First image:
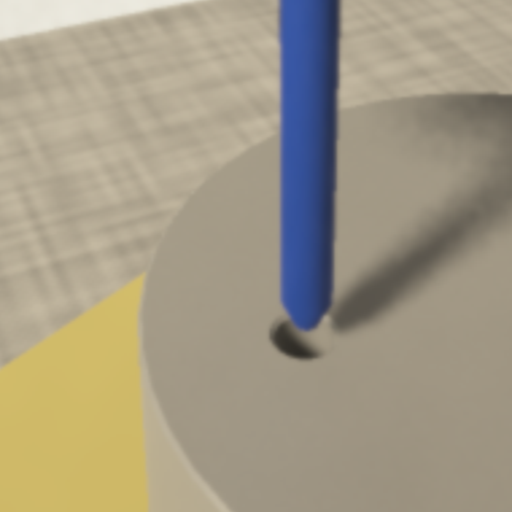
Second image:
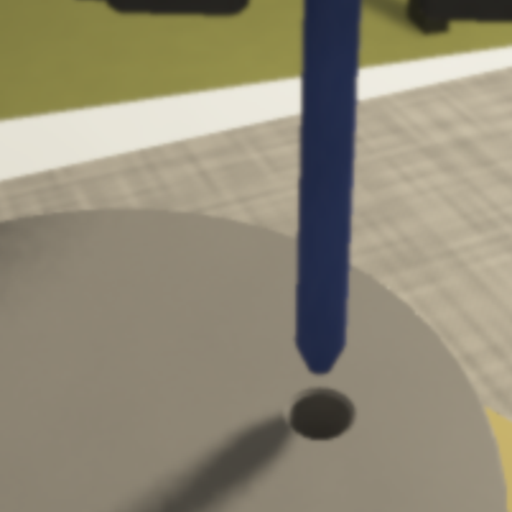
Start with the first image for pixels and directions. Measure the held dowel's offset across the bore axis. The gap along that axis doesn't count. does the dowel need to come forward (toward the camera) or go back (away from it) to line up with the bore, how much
back, 2.2 mm
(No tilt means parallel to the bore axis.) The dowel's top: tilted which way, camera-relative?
Toward the camera.
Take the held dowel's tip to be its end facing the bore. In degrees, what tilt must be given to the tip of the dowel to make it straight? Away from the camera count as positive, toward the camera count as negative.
-2.6°
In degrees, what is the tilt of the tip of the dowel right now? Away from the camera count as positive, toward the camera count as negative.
+2.6°
